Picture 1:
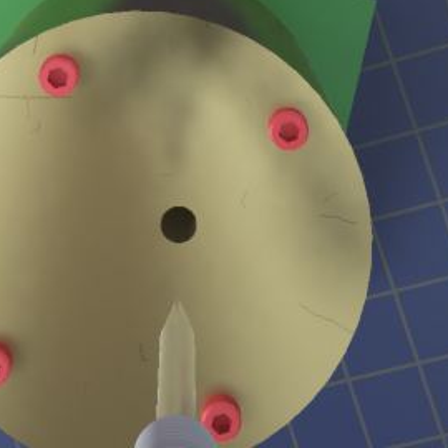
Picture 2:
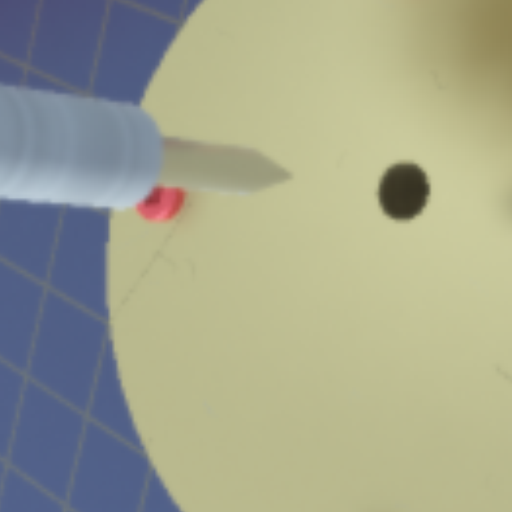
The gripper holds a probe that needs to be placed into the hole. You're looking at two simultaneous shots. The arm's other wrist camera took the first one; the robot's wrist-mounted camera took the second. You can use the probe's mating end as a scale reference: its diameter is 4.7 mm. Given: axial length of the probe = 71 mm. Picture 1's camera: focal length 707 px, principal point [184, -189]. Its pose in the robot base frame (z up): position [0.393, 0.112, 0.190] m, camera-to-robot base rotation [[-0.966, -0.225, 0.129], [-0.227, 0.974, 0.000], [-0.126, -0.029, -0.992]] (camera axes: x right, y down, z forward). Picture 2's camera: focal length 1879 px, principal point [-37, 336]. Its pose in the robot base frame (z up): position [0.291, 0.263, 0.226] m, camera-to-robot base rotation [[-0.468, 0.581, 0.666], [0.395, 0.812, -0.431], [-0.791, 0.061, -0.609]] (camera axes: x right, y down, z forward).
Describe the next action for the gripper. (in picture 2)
It's lined up and straight, so guide it straight in.
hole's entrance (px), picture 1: [178, 224]
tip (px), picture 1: [177, 302]
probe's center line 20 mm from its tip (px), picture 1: [176, 418]
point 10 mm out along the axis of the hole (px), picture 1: [178, 260]
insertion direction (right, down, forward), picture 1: [0.00, 0.00, 1.00]
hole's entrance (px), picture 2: [403, 191]
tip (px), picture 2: [290, 176]
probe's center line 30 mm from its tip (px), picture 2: [86, 151]
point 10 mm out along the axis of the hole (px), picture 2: [349, 184]
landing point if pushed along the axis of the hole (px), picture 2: [402, 189]
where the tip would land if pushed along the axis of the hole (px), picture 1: [178, 223]
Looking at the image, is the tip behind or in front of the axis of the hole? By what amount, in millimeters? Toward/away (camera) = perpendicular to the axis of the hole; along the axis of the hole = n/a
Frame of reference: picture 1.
0 mm
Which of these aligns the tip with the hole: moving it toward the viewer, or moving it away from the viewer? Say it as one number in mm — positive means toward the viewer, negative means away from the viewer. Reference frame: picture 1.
0
